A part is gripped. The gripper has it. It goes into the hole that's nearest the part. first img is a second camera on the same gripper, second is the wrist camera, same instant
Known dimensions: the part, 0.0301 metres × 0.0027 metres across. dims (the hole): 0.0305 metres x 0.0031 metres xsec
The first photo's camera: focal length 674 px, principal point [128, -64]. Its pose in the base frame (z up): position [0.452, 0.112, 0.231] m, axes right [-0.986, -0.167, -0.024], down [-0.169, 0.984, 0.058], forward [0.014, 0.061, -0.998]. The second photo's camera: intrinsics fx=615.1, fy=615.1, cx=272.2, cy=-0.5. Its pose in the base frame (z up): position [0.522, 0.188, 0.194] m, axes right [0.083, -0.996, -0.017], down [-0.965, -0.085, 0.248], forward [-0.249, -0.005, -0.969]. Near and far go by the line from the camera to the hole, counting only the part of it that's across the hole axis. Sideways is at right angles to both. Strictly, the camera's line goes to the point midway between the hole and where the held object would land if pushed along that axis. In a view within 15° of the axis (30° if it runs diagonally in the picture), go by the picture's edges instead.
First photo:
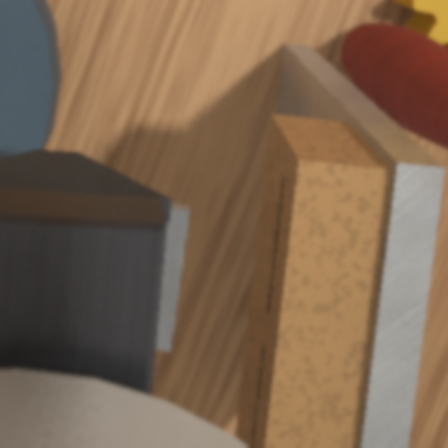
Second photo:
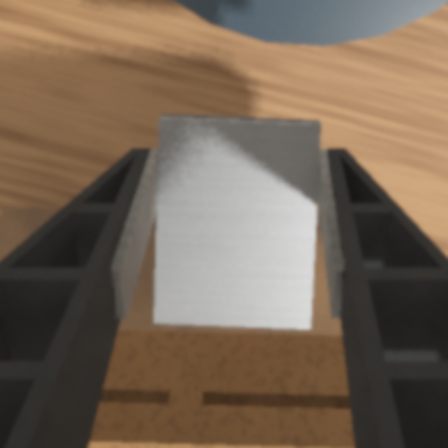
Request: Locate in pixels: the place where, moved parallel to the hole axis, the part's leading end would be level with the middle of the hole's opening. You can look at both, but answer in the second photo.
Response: [232, 401]

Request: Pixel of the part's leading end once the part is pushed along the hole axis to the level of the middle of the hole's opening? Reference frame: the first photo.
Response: [271, 289]

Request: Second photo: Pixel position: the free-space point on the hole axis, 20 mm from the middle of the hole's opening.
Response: [278, 317]

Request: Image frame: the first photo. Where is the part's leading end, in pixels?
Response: [180, 278]

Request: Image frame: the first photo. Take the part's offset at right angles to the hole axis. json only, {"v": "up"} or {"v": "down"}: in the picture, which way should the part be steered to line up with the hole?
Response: {"v": "up"}

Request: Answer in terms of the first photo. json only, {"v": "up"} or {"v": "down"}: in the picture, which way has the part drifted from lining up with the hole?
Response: {"v": "down"}

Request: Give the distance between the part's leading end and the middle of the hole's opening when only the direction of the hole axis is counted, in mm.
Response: 19.0 mm

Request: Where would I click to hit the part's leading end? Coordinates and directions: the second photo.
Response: [232, 322]

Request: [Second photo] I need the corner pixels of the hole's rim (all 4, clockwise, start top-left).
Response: [202, 391], [351, 395], [352, 409], [200, 404]

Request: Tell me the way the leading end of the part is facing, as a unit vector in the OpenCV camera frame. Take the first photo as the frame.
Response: [0.98, 0.13, -0.16]

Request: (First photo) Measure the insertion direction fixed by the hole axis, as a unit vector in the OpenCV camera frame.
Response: [0.99, 0.10, -0.02]

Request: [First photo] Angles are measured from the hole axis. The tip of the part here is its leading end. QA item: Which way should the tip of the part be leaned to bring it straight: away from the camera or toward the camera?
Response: The tip should be leaned 7° away from the camera.

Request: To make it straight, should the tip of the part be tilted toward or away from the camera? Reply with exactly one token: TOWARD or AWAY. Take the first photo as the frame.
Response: AWAY

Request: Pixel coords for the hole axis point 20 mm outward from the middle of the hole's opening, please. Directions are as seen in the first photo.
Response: [180, 235]

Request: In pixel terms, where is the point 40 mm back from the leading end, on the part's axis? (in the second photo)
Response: [240, 122]

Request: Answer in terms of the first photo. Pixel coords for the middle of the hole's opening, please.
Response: [275, 246]

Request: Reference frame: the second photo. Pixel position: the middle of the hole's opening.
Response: [276, 400]

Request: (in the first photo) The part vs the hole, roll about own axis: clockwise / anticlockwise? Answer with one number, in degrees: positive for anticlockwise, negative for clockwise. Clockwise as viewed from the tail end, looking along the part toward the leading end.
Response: +1

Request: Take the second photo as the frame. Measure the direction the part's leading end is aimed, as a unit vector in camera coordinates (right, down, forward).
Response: [-0.04, 0.99, 0.10]

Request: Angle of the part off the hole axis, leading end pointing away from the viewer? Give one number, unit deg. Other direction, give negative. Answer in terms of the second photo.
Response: -8

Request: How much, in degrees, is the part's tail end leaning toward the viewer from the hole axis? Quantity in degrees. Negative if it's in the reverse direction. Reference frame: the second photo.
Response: -8
